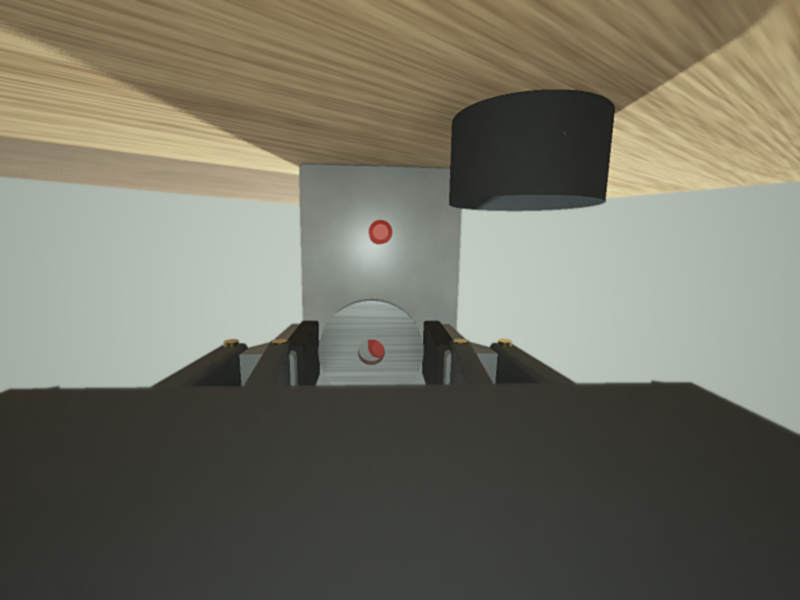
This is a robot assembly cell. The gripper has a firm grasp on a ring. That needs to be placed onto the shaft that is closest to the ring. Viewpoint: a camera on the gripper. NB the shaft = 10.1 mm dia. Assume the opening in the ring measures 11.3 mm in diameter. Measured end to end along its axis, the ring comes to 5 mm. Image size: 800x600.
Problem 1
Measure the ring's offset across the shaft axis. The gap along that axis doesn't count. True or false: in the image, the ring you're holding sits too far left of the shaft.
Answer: True
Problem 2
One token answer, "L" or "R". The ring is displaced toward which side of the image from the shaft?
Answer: L
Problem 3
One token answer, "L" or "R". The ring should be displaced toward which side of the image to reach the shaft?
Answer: R
